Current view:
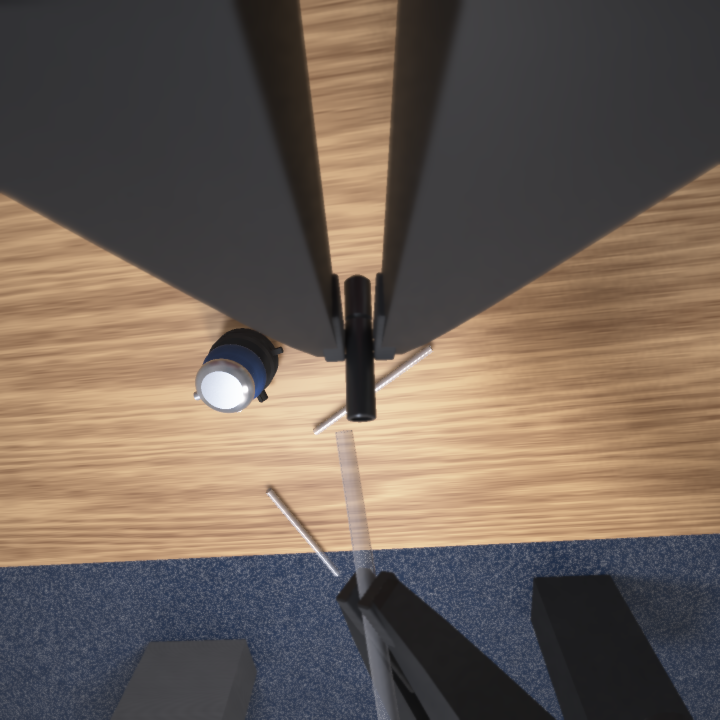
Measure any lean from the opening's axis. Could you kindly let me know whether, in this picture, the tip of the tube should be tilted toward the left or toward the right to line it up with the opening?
The tip should be tilted toward the right.
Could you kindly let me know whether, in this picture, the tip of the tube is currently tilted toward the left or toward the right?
The tip is tilted toward the left.
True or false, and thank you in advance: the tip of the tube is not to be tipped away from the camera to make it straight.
False
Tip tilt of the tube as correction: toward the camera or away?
As correction, the tip should be tilted 5.3° away from the camera.
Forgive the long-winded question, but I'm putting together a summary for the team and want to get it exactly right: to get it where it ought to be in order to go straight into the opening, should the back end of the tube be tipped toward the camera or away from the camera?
Toward
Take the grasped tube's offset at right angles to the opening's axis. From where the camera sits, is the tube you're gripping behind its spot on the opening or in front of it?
Behind
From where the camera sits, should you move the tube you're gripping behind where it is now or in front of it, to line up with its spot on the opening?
In front
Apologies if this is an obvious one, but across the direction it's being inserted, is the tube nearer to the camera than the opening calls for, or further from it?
further
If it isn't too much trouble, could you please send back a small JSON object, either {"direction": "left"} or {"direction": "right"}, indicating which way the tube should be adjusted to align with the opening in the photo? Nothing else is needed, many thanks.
{"direction": "right"}
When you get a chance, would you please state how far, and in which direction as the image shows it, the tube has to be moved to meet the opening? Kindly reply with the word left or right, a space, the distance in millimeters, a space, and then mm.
right 5 mm
